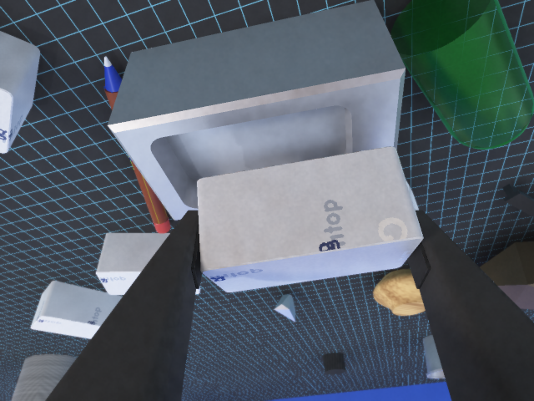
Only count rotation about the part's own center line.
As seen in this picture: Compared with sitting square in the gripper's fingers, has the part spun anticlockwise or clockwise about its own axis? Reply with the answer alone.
anticlockwise
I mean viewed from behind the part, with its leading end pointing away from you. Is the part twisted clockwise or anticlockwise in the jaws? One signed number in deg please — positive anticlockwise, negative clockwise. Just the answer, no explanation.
7.4
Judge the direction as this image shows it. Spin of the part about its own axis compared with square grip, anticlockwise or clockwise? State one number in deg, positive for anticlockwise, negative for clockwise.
7.4
